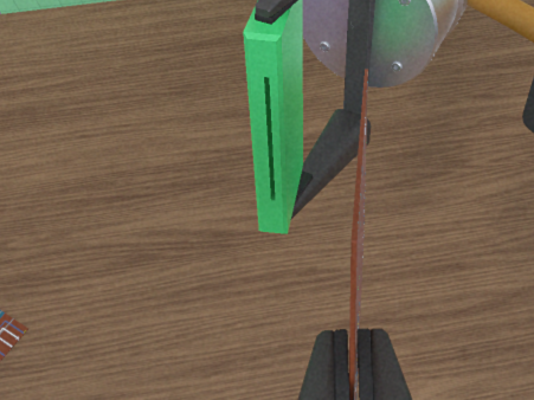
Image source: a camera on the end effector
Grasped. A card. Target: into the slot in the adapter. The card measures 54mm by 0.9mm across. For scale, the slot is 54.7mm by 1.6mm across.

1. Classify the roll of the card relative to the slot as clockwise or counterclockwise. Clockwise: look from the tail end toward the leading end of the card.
Counterclockwise
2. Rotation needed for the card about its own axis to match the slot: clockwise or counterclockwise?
Clockwise
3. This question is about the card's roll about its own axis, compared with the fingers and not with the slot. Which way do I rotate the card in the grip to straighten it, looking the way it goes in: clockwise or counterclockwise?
counterclockwise
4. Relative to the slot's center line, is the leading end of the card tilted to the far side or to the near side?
Far side
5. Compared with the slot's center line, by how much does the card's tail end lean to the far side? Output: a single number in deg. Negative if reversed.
-18
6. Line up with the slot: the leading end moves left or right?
Left
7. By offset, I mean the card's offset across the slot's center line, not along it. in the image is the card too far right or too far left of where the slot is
too far right
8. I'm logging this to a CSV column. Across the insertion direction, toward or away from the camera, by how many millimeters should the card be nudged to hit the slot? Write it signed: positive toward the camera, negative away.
-16
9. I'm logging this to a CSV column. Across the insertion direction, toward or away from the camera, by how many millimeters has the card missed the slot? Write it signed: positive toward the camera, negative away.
16
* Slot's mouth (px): [270, 144]
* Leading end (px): [364, 155]
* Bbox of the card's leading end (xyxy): [361, 73, 368, 228]
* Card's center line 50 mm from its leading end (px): [359, 253]
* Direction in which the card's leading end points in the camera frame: [0.04, -0.36, 0.93]
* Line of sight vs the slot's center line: 44°
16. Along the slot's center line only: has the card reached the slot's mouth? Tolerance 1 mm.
No
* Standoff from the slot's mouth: 13 mm
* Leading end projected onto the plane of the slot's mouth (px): [367, 126]
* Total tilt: 18°
